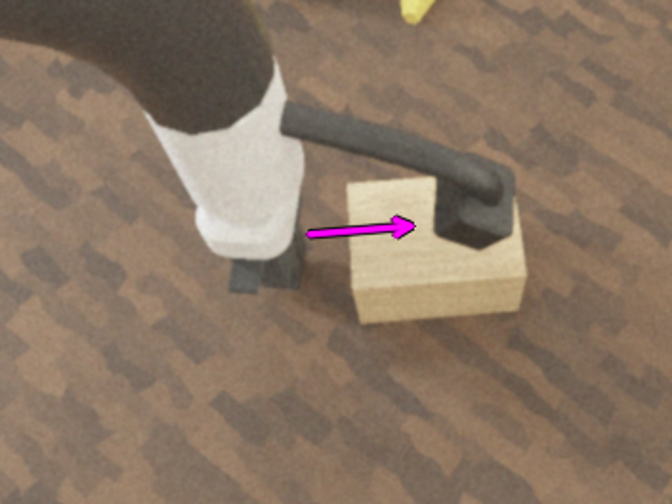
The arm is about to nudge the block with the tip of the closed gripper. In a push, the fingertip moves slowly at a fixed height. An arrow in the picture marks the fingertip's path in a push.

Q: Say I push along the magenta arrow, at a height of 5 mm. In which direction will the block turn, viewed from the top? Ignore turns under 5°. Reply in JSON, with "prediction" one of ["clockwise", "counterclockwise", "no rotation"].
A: {"prediction": "clockwise"}

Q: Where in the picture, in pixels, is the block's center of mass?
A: [434, 248]

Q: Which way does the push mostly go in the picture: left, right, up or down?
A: right
